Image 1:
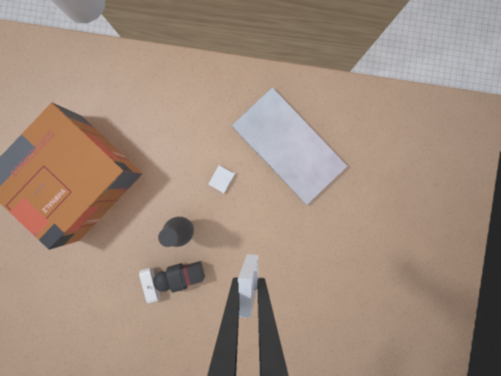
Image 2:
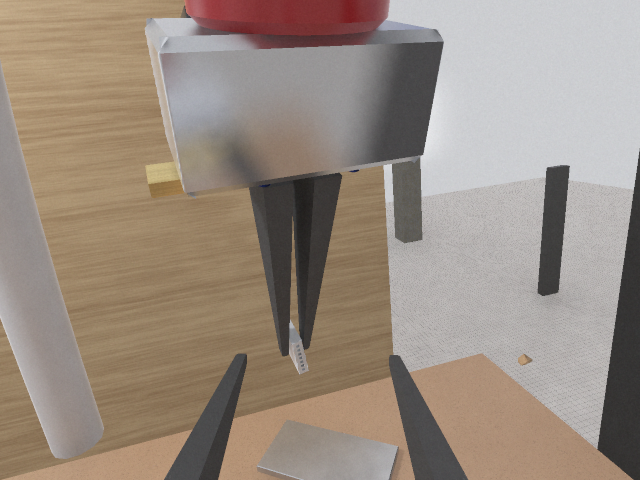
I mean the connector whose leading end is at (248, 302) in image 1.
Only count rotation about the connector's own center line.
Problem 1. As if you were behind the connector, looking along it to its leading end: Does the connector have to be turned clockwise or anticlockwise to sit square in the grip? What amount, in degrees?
8° anticlockwise
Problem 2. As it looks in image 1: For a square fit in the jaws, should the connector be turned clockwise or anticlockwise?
Anticlockwise
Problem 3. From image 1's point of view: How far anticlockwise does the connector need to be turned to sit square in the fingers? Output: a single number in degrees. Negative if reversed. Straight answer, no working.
8
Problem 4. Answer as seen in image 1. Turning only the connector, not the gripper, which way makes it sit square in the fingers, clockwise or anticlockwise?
Anticlockwise
